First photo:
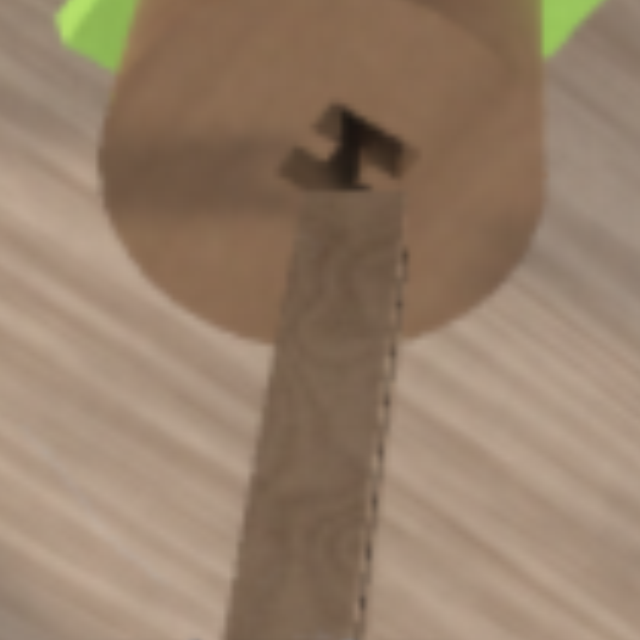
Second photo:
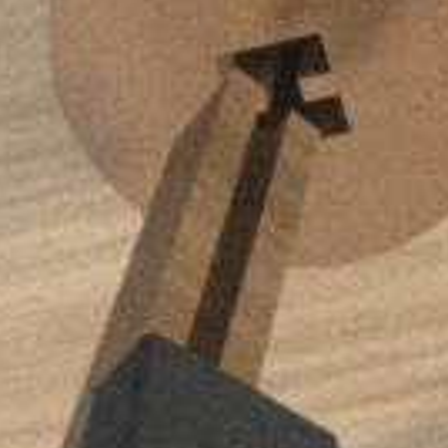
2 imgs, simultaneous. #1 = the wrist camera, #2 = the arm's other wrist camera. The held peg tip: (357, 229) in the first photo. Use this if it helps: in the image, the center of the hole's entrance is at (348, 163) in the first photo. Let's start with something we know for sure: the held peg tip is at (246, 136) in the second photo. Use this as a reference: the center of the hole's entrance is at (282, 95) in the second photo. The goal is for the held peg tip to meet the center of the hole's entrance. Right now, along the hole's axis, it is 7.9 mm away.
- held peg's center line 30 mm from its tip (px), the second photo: (192, 312)
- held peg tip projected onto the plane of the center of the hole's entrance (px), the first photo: (362, 179)
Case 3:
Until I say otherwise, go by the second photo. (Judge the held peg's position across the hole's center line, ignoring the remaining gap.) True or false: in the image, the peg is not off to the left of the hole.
False
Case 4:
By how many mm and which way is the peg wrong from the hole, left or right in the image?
2.2 mm left
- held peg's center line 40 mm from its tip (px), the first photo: (307, 563)
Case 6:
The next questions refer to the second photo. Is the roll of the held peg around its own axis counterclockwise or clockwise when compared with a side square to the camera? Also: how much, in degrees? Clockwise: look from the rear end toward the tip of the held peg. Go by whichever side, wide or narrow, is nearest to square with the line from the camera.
clockwise, 20°
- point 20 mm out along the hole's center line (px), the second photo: (254, 213)
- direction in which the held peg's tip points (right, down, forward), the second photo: [0.10, -0.59, 0.80]
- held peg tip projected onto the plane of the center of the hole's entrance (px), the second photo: (257, 92)
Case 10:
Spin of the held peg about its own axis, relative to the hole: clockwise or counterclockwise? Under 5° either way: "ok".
counterclockwise
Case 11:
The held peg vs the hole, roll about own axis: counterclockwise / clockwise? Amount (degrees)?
counterclockwise, 36°
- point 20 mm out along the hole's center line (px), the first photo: (334, 297)
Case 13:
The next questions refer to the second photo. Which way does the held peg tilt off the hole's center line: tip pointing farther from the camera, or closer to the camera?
farther
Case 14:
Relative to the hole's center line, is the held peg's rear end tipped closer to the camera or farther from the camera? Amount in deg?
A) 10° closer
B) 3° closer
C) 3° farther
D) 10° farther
B
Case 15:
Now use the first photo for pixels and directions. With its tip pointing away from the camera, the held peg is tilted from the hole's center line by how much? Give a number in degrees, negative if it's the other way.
-3
